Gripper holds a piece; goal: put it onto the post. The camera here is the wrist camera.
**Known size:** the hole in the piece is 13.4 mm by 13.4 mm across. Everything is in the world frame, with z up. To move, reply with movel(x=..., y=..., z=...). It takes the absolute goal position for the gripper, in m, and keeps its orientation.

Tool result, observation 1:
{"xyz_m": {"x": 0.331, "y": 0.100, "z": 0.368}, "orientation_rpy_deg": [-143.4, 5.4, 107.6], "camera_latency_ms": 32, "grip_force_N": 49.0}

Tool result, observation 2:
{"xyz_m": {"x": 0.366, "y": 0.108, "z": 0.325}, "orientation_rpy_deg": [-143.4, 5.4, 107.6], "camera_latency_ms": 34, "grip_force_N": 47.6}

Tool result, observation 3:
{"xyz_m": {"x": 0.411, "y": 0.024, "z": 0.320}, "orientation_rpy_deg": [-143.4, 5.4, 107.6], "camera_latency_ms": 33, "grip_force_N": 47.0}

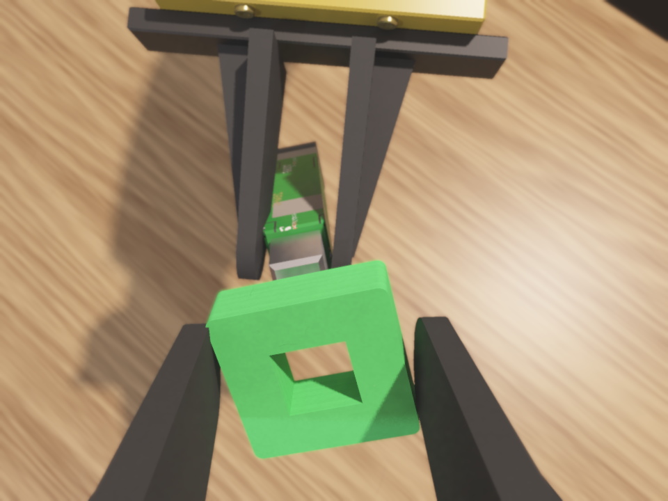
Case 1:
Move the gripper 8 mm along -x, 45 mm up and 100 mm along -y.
movel(x=0.403, y=-0.076, z=0.365)
